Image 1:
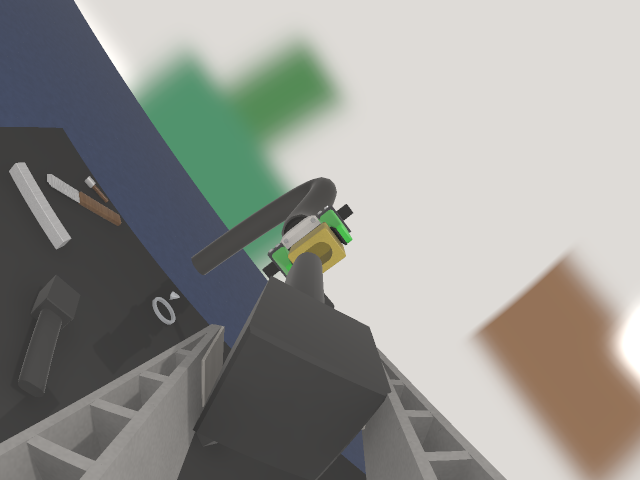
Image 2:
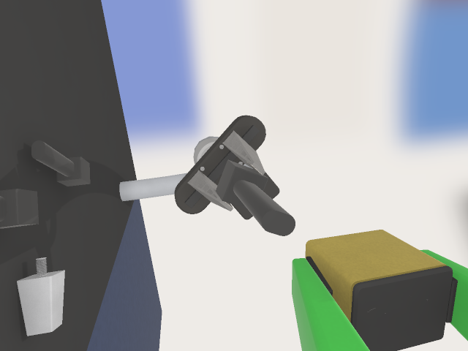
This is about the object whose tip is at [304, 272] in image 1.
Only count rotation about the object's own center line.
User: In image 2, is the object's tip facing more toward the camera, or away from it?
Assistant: toward

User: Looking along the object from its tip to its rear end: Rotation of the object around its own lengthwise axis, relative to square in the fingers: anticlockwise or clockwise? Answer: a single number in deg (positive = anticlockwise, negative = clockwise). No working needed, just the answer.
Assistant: 21

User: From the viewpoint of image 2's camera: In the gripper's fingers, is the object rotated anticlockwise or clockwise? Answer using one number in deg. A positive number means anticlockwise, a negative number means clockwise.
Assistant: 21
